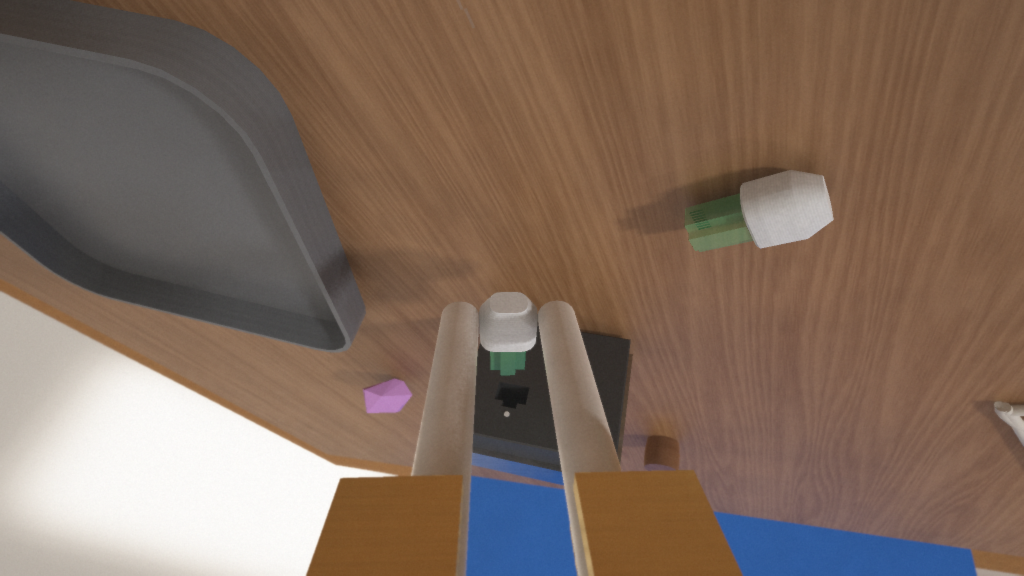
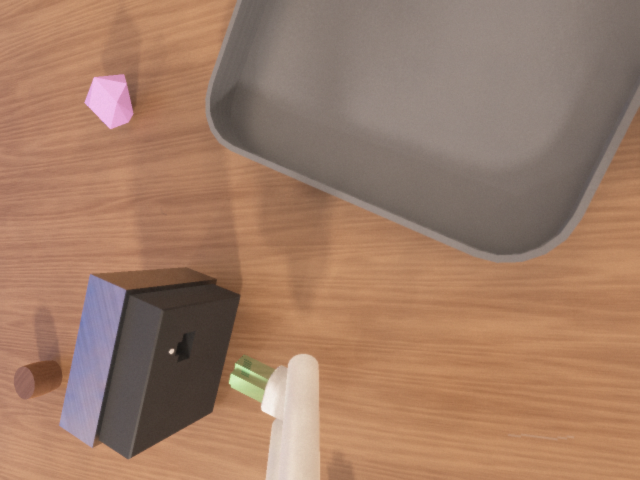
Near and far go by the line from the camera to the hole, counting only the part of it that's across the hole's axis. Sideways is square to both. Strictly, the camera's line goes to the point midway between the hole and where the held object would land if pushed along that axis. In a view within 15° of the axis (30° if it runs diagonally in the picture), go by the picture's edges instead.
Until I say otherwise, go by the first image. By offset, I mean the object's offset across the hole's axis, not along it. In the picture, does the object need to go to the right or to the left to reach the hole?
It needs to go to the left.

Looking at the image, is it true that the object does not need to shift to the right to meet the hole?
Yes

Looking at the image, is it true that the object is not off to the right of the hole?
No

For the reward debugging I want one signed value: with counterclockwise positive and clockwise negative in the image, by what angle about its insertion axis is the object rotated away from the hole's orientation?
15°

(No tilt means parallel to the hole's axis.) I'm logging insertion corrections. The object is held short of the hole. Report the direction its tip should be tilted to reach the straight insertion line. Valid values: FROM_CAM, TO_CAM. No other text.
FROM_CAM

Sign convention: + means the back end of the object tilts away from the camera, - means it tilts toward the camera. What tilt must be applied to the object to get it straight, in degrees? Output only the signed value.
-5

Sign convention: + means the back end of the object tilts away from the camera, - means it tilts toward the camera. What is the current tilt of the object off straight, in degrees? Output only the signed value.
+5

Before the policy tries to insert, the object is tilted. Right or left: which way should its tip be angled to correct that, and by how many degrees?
Right, 8 degrees

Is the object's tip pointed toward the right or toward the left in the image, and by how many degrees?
Toward the left, 8°

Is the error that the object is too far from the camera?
Yes

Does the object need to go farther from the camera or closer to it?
Closer to the camera, by 0.7 mm.

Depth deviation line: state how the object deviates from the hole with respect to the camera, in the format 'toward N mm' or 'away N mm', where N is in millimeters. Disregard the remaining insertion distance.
away 0.7 mm
